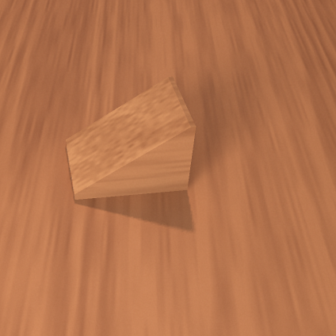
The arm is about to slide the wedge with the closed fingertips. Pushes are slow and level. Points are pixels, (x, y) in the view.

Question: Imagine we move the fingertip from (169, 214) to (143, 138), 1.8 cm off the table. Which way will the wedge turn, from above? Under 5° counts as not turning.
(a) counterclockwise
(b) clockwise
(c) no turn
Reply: c
